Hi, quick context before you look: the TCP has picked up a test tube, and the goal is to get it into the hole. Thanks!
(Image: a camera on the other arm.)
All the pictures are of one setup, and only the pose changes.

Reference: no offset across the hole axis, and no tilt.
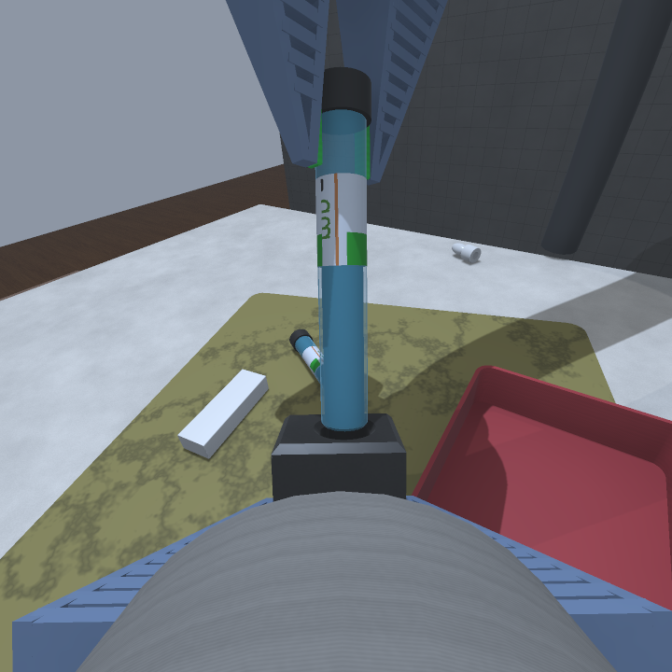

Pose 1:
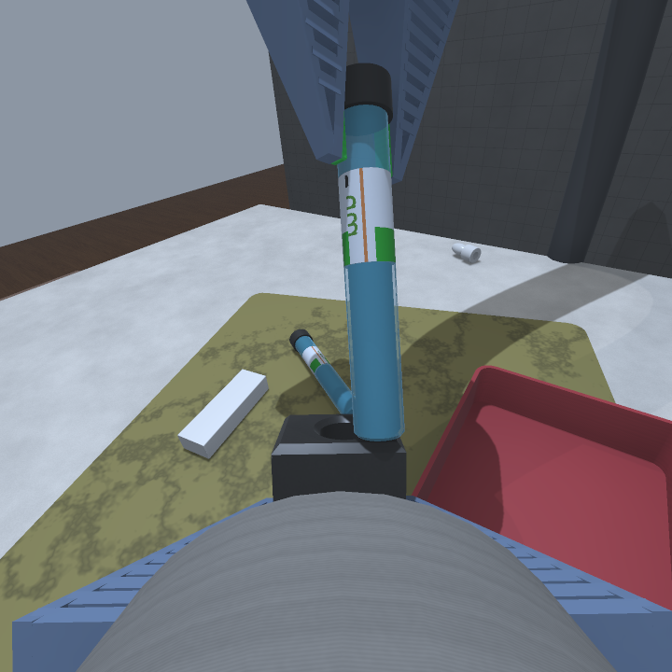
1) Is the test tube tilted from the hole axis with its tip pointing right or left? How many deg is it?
3 degrees right
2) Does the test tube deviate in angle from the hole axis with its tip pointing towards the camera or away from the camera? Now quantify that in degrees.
5 degrees towards
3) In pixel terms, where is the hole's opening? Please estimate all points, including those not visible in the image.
(344, 426)

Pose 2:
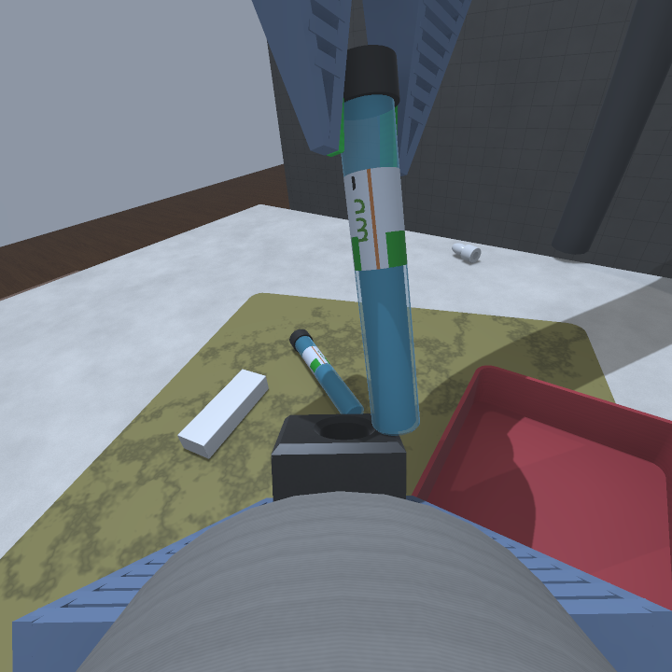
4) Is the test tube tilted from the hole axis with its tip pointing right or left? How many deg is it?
6 degrees right
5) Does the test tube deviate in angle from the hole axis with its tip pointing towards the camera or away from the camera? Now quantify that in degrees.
6 degrees away
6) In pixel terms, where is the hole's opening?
(344, 426)

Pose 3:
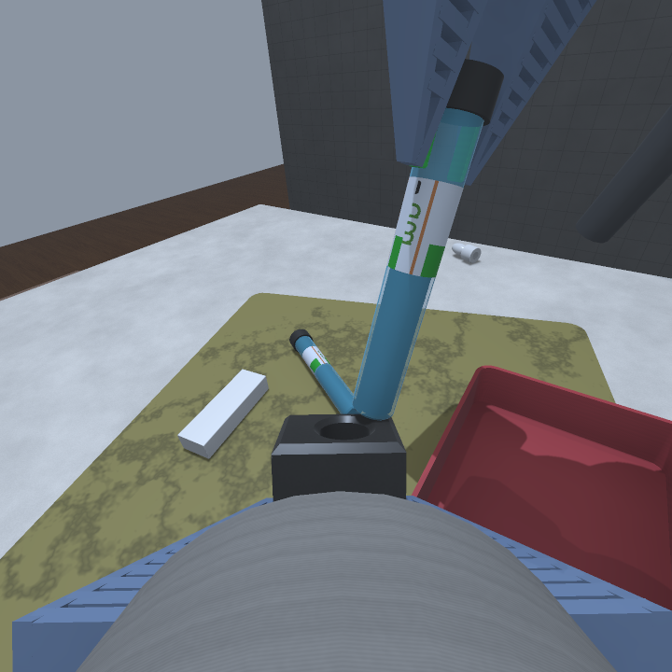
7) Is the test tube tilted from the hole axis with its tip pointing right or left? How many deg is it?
13 degrees left
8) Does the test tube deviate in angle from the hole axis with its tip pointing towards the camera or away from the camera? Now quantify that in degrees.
13 degrees away
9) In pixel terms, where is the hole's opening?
(344, 426)

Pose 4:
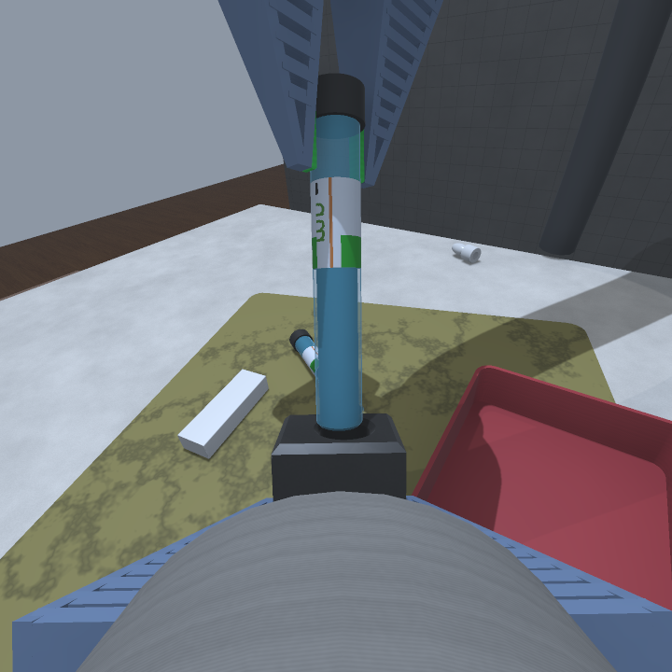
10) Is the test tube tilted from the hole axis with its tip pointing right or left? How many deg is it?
0 degrees
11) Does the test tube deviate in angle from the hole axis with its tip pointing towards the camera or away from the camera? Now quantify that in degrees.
0 degrees
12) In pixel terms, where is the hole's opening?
(344, 426)
